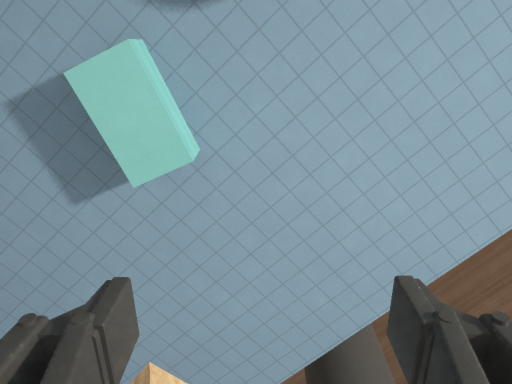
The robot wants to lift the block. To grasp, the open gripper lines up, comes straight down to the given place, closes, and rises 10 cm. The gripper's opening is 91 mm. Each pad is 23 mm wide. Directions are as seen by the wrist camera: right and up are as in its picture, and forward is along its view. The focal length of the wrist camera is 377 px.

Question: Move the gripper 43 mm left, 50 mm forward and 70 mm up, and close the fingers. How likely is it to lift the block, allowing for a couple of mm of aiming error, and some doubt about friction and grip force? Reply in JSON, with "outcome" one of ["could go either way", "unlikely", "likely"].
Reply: {"outcome": "likely"}
